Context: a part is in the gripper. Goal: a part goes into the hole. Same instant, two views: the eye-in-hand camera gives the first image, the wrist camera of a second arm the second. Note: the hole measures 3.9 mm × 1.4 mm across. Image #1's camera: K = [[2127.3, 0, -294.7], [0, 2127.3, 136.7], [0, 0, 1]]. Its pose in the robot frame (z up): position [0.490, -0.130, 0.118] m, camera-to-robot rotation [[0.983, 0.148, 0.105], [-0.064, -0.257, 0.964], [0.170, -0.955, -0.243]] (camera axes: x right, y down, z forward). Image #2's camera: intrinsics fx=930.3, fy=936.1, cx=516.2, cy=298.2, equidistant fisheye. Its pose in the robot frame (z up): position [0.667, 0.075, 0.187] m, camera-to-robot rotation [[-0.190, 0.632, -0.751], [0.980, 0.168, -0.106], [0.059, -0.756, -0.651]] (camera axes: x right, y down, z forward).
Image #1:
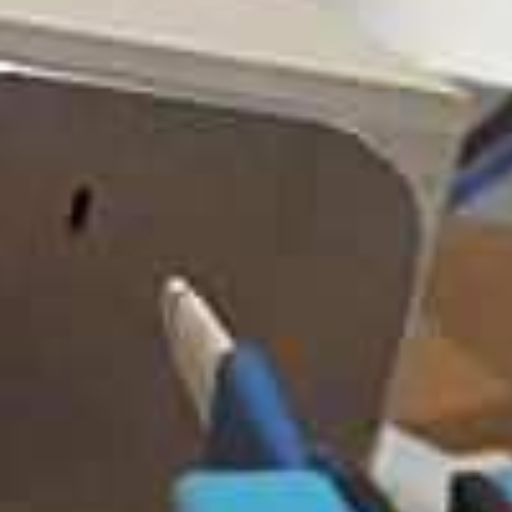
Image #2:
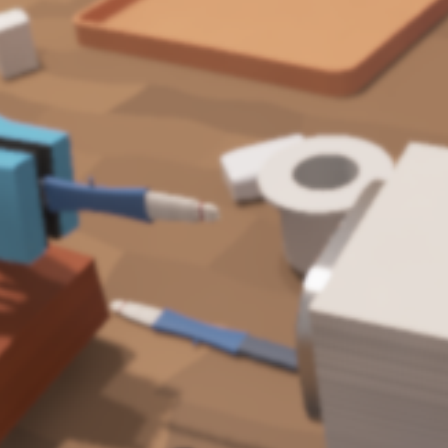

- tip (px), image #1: (169, 296)
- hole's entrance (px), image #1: (79, 211)
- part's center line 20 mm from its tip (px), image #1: (249, 438)
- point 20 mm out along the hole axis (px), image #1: (137, 295)
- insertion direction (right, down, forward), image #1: [-0.03, -0.25, 0.97]
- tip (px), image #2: (217, 214)
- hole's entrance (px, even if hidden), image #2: (351, 253)
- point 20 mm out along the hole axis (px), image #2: (257, 235)
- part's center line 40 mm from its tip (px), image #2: (63, 195)
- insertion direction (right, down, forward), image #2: [0.97, 0.19, -0.13]
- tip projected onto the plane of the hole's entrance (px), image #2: (352, 239)
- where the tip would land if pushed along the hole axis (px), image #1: (79, 175)
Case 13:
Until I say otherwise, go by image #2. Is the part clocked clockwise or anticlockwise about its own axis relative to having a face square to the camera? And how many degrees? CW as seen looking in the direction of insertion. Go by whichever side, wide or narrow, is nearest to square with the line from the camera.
Can't tell exactly from this view: somewhere between 77.0° clockwise and 9.0° clockwise. I'd look again from closer, or from another side.
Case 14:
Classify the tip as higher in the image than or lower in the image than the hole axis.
higher
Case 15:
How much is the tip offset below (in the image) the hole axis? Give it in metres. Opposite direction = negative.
-0.0026
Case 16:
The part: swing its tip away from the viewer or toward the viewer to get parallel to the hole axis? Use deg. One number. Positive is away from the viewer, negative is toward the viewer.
2.7
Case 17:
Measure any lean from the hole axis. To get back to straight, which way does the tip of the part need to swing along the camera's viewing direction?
Away from the camera
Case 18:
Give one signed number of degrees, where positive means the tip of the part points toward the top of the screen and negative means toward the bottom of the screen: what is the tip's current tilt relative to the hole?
3.0
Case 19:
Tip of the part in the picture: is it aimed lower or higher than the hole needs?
higher
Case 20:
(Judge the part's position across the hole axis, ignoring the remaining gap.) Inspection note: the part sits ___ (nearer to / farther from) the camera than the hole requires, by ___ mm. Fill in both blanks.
Nearer to, 1.4 mm
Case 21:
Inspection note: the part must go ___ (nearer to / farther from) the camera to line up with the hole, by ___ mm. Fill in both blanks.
Farther from, 1.4 mm
